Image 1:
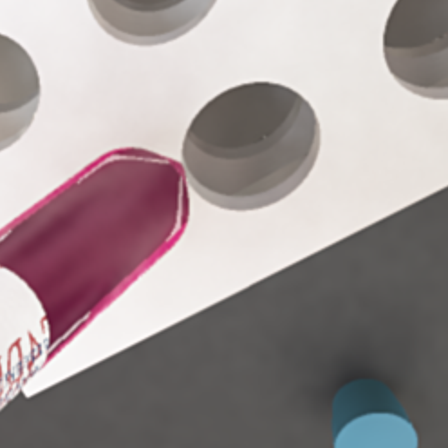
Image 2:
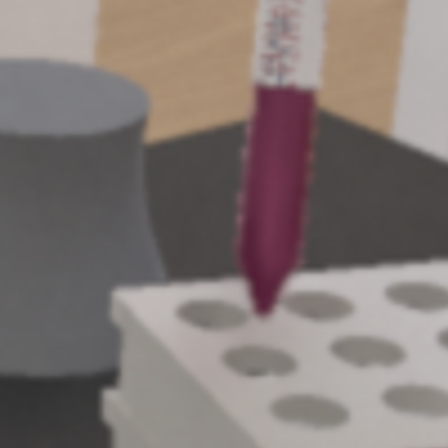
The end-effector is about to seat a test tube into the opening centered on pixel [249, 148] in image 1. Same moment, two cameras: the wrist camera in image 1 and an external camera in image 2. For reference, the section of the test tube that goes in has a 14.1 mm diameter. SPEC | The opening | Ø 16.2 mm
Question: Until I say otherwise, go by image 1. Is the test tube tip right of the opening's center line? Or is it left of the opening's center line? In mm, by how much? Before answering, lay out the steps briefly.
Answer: Tip at x=170, y=173, opening at x=249, y=148
Gap along the axis ≈ 5.7 mm
Pushed straight in, it lands at x=170, y=160
Its miss has a component of 80.1 px left
Scale that way ≈ 8.55 px/mm
Offset = 80.1 / 8.55 = 9.4 mm
Answer: 9.4 mm left
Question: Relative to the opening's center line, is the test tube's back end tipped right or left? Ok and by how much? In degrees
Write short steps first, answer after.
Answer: Tip at x=170, y=173
30 mm back along its center line: x=67, y=258
If it were straight, that would be at x=171, y=253
The difference has a component of 104.8 px left
At about 9.79 px/mm, that's 104.8 / 9.79 = 10.7 mm
Its back end leans asin(10.7 / 30) = 21° that way, so its tip points right
Answer: 21° left
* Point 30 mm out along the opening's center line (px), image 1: x=265, y=223
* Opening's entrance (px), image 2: x=259, y=361
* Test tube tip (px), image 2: x=262, y=319
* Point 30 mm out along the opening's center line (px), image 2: x=273, y=230
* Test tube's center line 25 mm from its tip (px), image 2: x=273, y=202
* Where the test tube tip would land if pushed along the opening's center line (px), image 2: x=259, y=343
